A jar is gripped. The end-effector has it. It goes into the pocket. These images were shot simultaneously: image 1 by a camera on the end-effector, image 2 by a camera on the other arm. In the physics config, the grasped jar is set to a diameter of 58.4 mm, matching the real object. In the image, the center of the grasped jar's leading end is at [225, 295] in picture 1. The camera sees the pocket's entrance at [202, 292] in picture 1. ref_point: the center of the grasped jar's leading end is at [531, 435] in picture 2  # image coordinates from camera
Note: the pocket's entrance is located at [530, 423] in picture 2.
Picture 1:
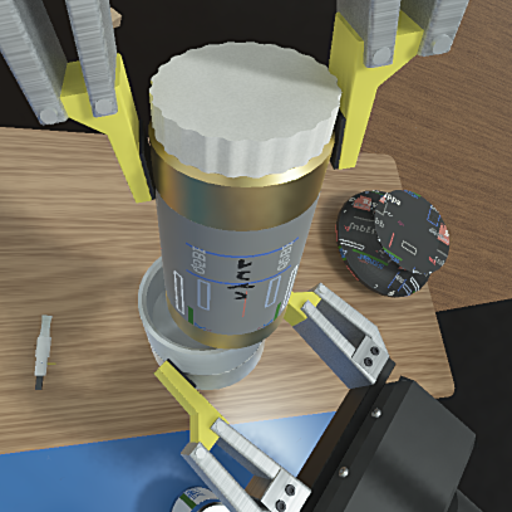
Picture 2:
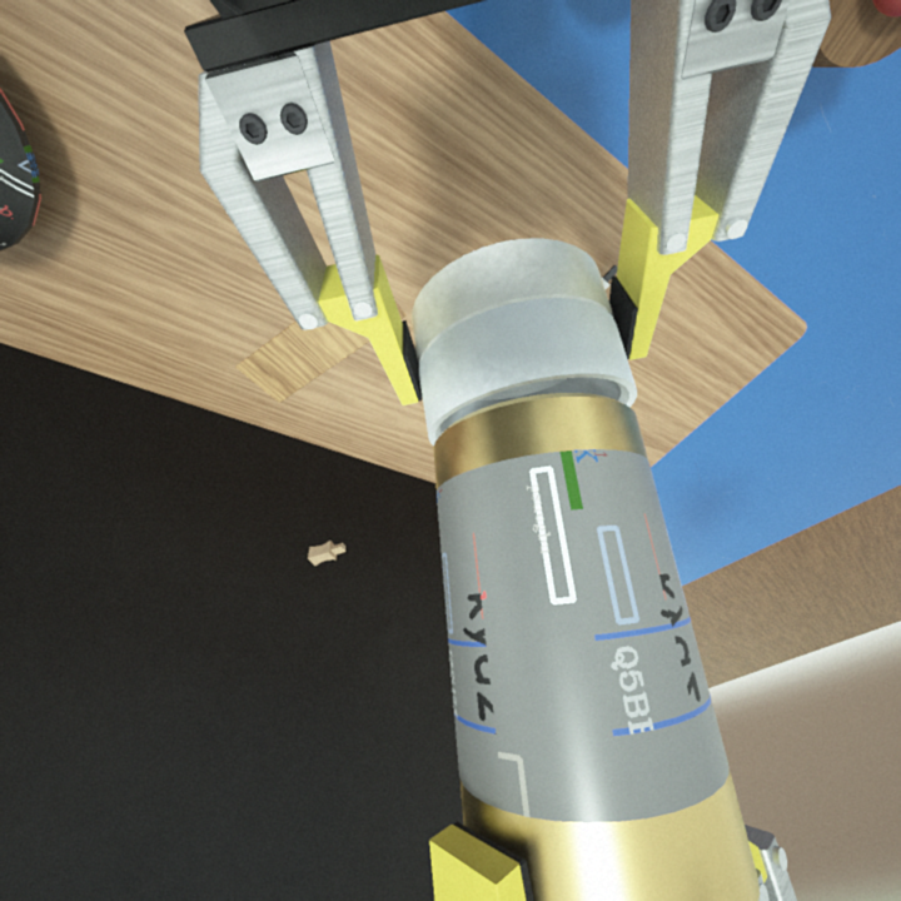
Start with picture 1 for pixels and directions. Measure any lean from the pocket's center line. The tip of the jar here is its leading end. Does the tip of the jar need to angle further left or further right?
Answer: Further right
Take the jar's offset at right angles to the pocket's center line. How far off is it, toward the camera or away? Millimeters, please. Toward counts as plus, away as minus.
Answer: +7.9 mm
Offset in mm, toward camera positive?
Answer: 7.9 mm
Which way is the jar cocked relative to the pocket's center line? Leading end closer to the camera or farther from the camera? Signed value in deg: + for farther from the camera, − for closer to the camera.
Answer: -1
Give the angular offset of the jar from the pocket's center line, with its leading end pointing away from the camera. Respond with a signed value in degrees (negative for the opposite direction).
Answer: -1
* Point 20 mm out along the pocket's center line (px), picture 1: [199, 270]
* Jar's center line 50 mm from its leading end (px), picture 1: [231, 227]
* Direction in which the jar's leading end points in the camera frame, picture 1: [0.03, 0.67, 0.74]
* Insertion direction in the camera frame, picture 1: [0.10, 0.65, 0.75]
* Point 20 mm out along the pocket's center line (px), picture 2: [543, 481]
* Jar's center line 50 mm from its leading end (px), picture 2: [561, 616]
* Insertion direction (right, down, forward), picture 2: [-0.16, -0.94, 0.30]
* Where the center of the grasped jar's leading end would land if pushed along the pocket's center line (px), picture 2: [525, 409]
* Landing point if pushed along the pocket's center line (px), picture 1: [226, 304]
